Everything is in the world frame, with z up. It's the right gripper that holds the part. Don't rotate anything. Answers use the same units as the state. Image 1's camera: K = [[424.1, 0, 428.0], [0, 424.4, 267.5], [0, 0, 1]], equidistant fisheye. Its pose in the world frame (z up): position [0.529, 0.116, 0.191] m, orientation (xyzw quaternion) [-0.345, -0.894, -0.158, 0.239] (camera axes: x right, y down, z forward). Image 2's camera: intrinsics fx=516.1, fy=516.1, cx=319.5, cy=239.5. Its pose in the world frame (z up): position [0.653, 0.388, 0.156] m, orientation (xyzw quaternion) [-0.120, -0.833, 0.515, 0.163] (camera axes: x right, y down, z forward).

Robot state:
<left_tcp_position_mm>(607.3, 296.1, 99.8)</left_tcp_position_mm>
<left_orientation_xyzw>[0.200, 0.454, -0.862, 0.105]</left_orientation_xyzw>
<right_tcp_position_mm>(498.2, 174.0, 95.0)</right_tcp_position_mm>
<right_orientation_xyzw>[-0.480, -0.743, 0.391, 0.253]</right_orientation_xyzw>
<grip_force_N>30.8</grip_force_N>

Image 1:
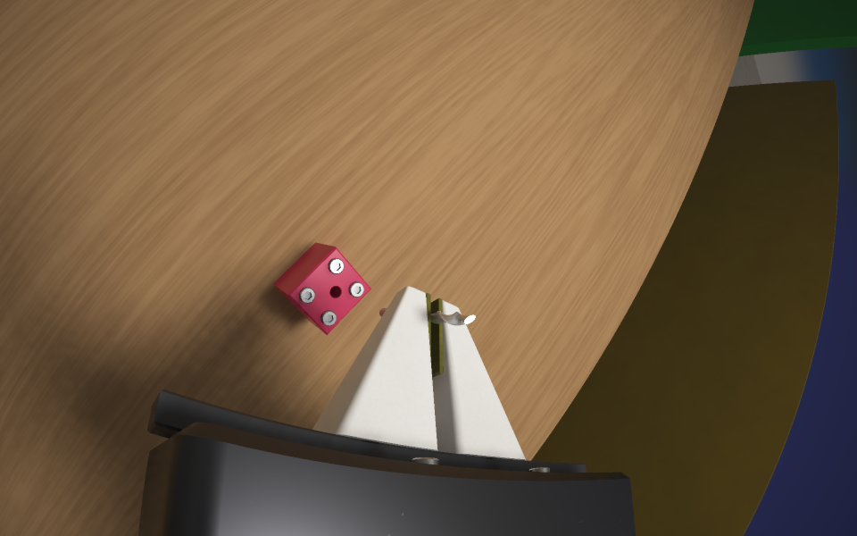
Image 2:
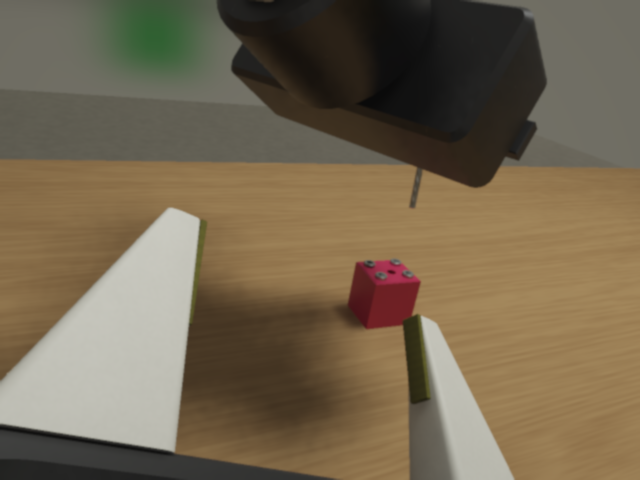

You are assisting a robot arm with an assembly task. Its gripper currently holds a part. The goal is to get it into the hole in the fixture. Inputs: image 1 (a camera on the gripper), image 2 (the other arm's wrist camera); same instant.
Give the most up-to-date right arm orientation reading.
[-0.480, -0.743, 0.391, 0.253]
